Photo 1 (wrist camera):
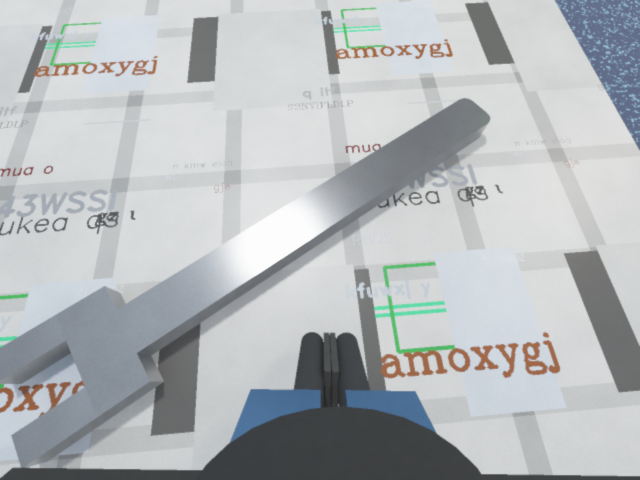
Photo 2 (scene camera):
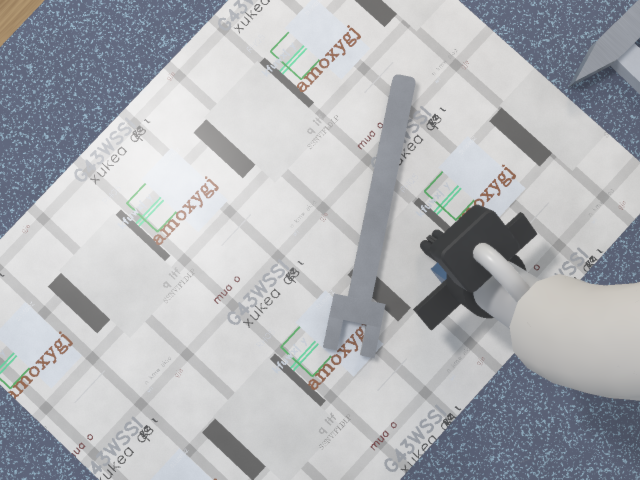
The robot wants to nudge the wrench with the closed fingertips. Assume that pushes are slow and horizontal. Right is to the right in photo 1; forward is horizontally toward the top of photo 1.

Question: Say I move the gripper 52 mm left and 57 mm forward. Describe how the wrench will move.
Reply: It slides, and turns clockwise by about 20° (seen from above).
